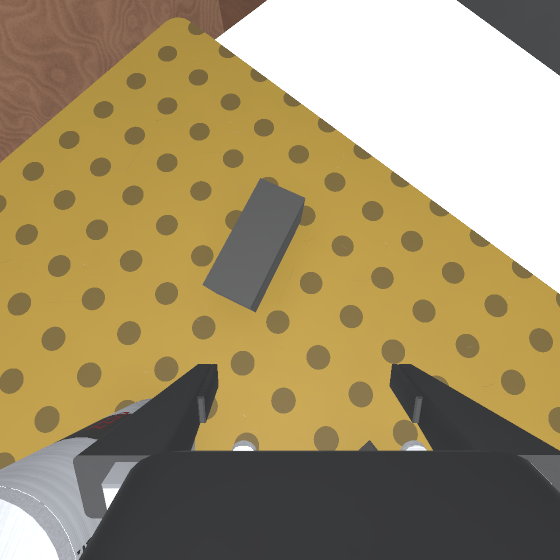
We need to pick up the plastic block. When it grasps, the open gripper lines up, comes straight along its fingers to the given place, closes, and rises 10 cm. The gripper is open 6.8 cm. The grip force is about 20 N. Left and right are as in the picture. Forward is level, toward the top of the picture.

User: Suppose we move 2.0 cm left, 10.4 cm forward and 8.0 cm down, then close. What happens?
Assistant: It's held firmly, and lifts cleanly.

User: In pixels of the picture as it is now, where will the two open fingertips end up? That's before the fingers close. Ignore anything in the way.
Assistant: (221, 214) and (310, 214)

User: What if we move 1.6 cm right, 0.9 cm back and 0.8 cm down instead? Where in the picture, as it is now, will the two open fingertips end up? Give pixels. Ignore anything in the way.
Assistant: (259, 392) and (421, 392)

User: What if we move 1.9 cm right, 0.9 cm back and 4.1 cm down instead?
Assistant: (269, 380) and (395, 380)

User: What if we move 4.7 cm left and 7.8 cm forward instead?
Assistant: (121, 193) and (272, 193)

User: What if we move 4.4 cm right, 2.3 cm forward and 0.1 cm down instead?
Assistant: (328, 317) and (492, 317)

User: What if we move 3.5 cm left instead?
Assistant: (130, 374) and (302, 374)

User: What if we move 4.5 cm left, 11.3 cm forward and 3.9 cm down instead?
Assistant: (167, 172) and (277, 172)

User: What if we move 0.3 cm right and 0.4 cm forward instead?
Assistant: (227, 365) and (397, 365)
